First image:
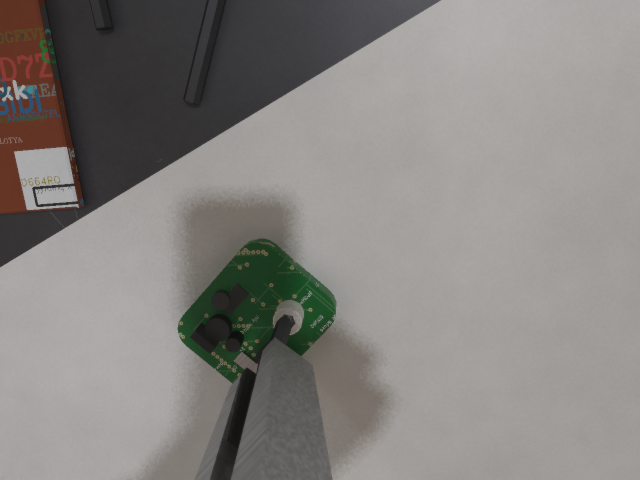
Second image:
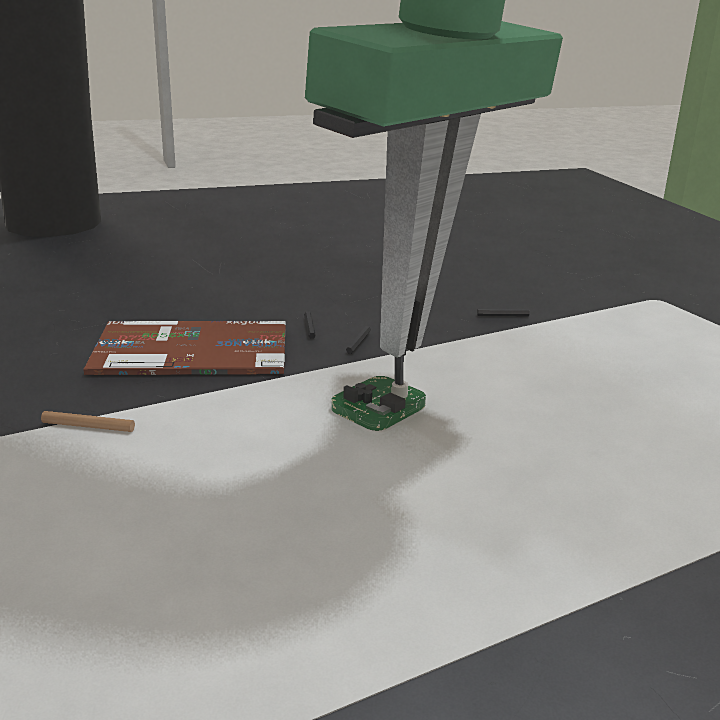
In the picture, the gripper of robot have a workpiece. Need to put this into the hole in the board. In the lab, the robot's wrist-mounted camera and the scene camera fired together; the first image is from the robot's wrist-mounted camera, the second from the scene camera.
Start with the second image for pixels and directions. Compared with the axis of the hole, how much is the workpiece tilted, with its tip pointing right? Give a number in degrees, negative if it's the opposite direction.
1.9
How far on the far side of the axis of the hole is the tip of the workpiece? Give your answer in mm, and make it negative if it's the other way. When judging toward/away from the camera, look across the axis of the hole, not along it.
-0.2
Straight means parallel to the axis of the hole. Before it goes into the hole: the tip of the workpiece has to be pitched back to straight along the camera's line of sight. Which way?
Toward the lens
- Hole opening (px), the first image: (287, 321)
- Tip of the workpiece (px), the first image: (284, 323)
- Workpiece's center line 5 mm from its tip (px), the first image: (281, 332)
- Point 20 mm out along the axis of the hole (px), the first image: (276, 352)
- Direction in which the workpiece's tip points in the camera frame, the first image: [0.11, -0.38, 0.92]
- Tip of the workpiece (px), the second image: (398, 382)
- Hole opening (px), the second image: (400, 383)
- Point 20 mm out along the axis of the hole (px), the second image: (402, 348)
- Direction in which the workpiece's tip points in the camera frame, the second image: [0.02, 0.83, 0.55]
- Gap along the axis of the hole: 0.4 mm
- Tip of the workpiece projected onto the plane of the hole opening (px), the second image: (398, 383)
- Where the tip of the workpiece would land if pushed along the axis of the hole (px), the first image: (284, 322)
